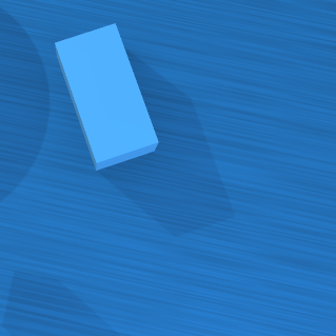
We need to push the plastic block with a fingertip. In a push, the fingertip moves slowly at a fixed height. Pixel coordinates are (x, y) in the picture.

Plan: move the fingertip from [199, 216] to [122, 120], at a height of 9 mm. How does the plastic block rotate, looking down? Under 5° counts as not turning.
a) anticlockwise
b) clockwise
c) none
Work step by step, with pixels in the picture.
In the picture, it goes mostly up.
The center of mass is at [105, 98].
The push's line passes through the center of mass.
Pushing up, through the center of mass, slides it with almost no turn.
Answer: c
